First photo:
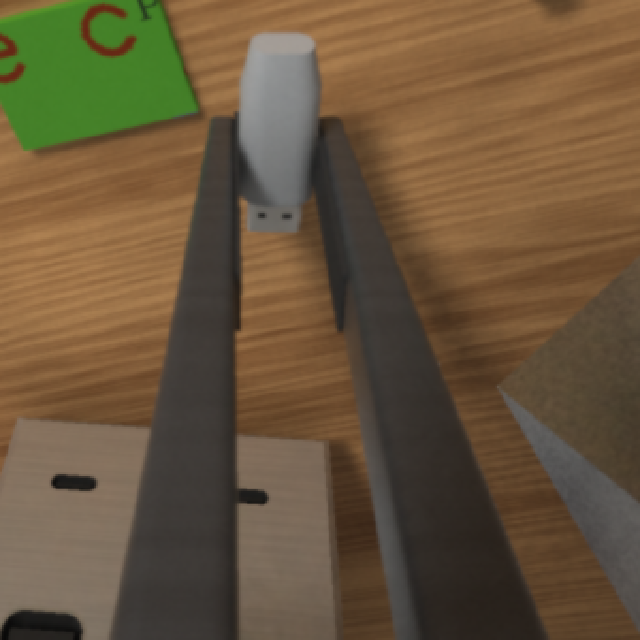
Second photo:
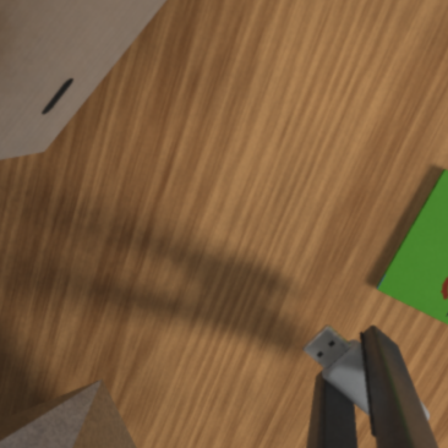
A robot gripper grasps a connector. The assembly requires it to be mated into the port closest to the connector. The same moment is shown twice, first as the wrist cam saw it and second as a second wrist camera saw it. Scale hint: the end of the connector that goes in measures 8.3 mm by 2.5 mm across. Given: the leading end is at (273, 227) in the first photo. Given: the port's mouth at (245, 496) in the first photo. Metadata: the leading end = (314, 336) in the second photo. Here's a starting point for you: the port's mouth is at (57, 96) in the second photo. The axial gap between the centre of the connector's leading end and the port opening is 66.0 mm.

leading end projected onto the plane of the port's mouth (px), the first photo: (241, 491)
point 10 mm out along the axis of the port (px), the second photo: (101, 139)
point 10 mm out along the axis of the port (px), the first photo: (249, 463)
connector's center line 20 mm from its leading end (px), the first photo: (279, 116)
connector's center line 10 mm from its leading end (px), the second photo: (348, 365)
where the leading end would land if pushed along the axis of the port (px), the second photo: (62, 93)

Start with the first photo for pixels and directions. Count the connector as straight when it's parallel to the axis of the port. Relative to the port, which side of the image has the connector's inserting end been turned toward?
Right
